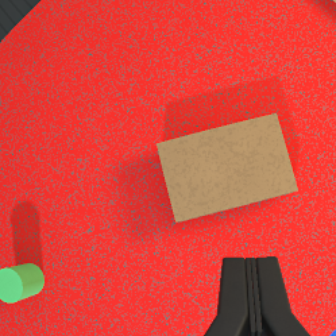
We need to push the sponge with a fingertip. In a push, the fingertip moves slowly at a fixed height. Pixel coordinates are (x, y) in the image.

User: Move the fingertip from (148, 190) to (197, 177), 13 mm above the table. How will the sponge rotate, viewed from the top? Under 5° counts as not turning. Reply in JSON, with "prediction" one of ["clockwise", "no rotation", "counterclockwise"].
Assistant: {"prediction": "no rotation"}
